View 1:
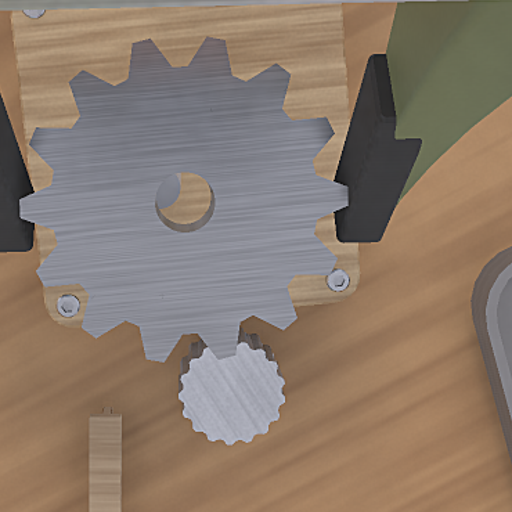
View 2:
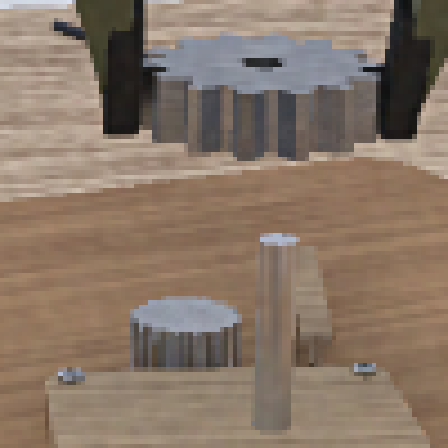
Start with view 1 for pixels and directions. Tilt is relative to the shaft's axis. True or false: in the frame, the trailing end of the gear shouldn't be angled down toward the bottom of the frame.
False
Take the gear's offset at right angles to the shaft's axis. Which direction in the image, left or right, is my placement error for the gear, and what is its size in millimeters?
Right, 4 mm
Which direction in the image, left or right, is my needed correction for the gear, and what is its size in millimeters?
Left, 4 mm
